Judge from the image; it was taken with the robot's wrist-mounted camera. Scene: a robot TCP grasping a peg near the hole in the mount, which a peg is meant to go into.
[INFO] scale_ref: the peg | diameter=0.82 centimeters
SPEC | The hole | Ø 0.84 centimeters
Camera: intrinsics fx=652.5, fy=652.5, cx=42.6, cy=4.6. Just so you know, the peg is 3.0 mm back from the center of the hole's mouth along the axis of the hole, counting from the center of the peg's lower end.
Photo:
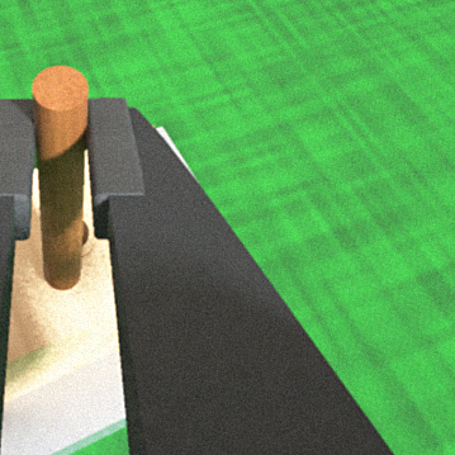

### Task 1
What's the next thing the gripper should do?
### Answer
Move the peg 2.0 mm right and 10.4 mm away from the camera. Then slide it straight in.
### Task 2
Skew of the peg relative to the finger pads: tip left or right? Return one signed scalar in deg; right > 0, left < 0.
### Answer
0.0
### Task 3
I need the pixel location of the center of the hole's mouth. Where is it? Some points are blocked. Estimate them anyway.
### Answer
[71, 232]
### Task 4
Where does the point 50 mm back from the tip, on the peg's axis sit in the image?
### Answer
[60, 143]
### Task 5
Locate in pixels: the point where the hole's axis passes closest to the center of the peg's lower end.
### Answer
[71, 226]
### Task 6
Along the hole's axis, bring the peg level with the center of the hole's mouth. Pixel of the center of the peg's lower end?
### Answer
[62, 277]
